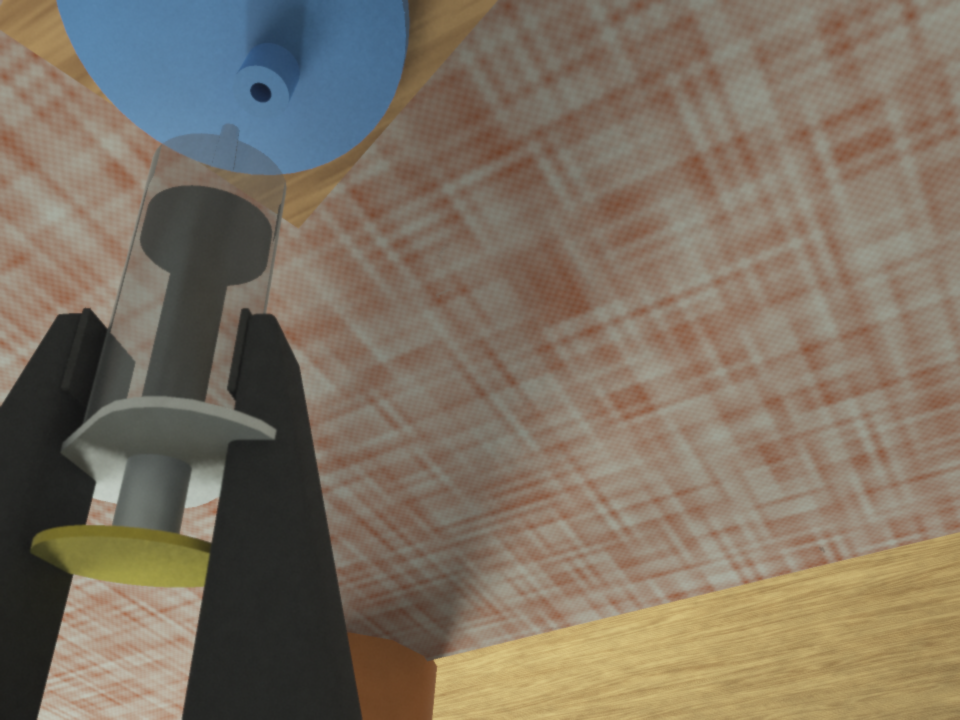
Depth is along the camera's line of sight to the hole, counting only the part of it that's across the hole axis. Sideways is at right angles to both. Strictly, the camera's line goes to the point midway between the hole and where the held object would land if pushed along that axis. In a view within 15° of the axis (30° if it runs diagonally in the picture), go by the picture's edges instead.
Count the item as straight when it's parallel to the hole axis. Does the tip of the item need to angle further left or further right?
Further right

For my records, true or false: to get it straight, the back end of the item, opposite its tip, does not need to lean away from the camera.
True

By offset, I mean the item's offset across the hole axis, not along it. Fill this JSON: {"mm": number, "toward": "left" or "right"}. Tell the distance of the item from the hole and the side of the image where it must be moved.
{"mm": 1.7, "toward": "right"}

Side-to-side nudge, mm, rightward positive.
1.7 mm

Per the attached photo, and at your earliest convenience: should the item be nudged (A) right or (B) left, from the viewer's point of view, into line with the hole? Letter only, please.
A
